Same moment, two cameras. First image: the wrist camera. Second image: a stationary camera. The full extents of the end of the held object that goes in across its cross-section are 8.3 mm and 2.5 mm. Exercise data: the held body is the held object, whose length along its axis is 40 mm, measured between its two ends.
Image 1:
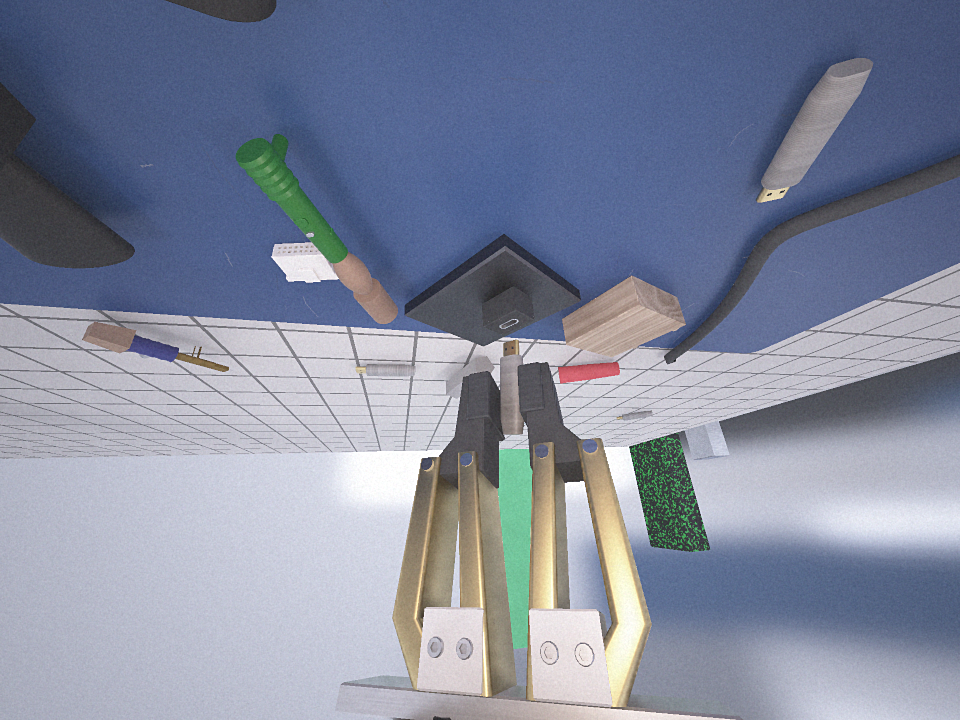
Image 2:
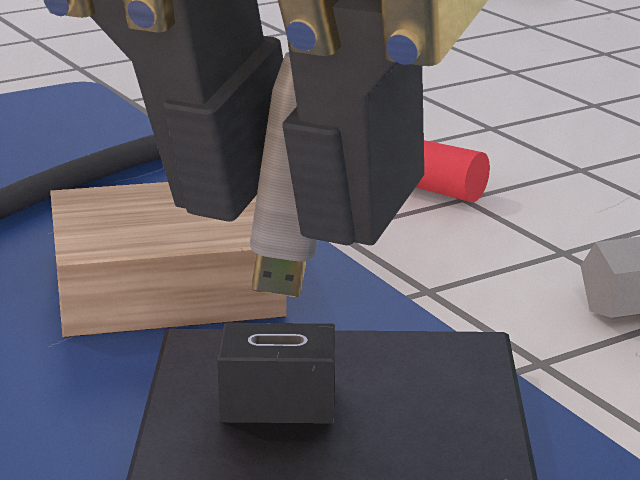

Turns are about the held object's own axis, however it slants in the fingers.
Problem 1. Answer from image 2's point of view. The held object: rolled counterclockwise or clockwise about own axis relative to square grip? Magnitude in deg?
counterclockwise, 27.0 degrees
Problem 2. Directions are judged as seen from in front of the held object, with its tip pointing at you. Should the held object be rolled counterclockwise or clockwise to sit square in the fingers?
counterclockwise
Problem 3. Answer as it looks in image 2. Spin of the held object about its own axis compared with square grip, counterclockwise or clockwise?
counterclockwise
